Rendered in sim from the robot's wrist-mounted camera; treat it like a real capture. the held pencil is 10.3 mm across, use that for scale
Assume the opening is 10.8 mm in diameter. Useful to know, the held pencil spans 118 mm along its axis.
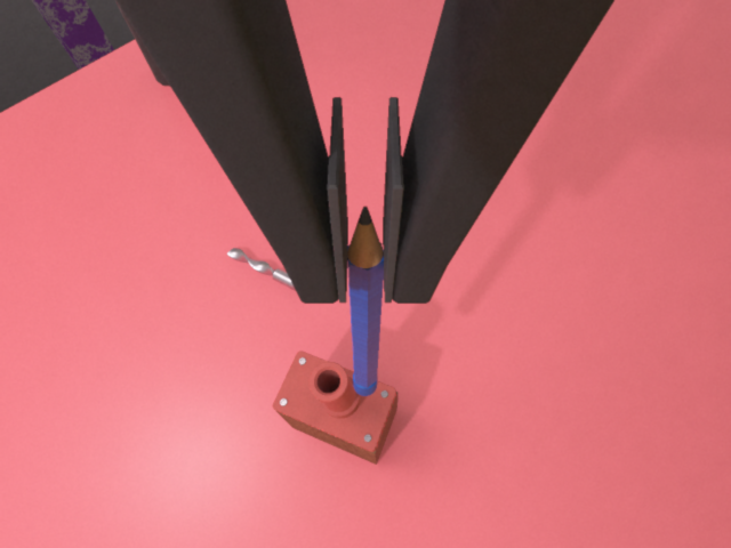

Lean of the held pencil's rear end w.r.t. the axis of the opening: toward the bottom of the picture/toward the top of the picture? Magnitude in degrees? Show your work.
Leading end at (365, 385)
50 mm back along its center line: (365, 338)
If it were straight, that would be at (354, 357)
The difference has a component of 19.6 px toward the top of the picture
At about 2.9 px/mm, that's 19.6 / 2.9 = 6.8 mm
Its rear end leans asin(6.8 / 50) = 8° that way, so its leading end points toward the bottom of the picture
=> 8° up
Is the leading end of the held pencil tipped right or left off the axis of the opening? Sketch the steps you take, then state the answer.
Leading end at (365, 385)
50 mm back along its center line: (365, 338)
If it were straight, that would be at (354, 357)
The difference has a component of 10.3 px right
At about 2.96 px/mm, that's 10.3 / 2.96 = 3.5 mm
Its rear end leans asin(3.5 / 50) = 4° that way, so its leading end points left
=> left
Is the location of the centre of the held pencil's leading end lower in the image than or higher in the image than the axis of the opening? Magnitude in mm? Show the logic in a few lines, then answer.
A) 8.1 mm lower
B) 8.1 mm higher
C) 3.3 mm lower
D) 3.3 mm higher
Leading end at (365, 385), opening at (328, 380)
Gap along the axis ≈ 6.8 mm
Pushed straight in, it lands at (366, 387)
Its miss has a component of 7.5 px toward the bottom of the picture
Scale that way ≈ 2.25 px/mm
Offset = 7.5 / 2.25 = 3.3 mm
=> C
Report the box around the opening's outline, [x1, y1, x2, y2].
[316, 369, 340, 393]
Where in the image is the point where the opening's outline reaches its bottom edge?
(327, 393)
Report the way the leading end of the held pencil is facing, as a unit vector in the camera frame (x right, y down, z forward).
[0.00, 0.53, 0.85]
